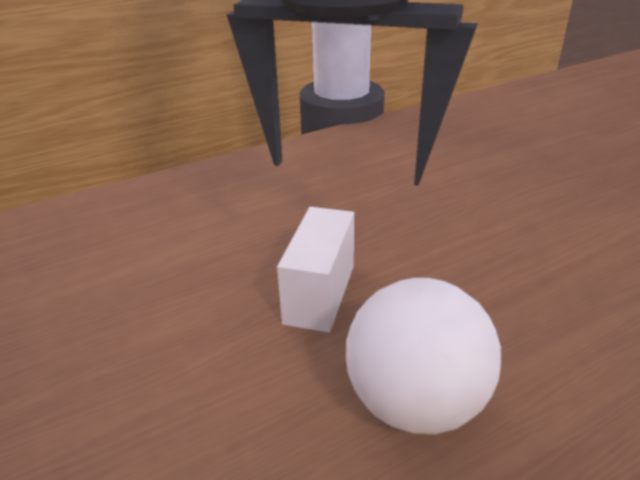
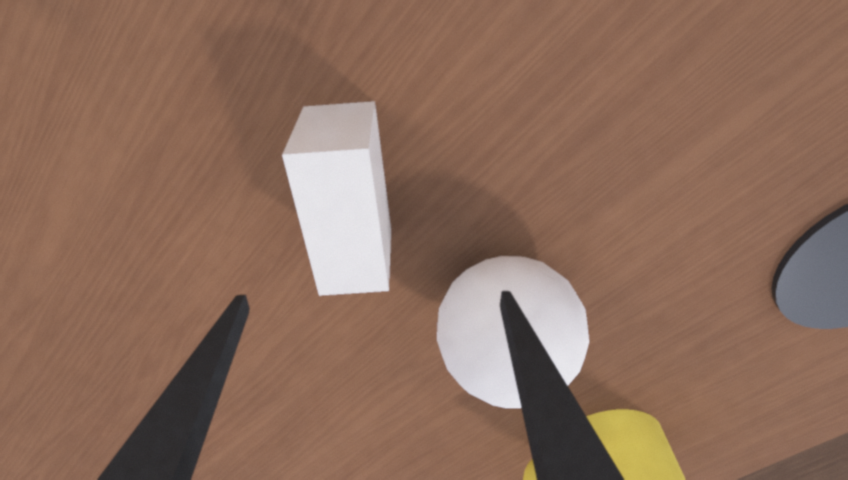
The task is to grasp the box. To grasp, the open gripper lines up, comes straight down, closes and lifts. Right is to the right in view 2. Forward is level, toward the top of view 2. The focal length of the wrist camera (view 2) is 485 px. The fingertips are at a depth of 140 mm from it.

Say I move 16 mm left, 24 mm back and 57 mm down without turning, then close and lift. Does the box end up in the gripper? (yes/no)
yes
